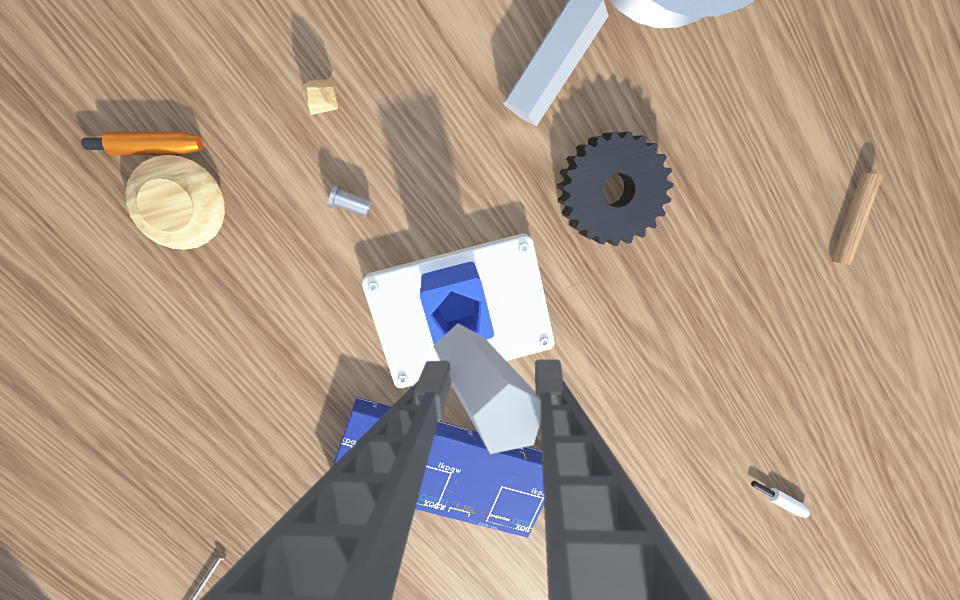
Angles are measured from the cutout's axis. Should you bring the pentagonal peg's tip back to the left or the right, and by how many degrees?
The right, 11°
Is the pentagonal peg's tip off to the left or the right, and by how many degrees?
The left, 11°
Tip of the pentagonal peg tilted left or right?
Left
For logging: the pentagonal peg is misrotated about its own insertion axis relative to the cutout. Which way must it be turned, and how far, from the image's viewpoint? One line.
counterclockwise 11 degrees
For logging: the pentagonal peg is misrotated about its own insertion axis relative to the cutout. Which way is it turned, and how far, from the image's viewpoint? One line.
clockwise 11 degrees
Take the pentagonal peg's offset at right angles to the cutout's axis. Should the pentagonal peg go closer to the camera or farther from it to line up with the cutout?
Farther
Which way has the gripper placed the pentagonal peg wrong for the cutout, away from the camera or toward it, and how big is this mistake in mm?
Toward the camera, 0.9 mm.
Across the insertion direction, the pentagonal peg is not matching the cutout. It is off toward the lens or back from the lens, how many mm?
Toward the lens, 0.9 mm.
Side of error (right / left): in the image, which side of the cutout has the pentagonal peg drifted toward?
Left
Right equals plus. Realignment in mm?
1.2 mm
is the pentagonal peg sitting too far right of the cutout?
no
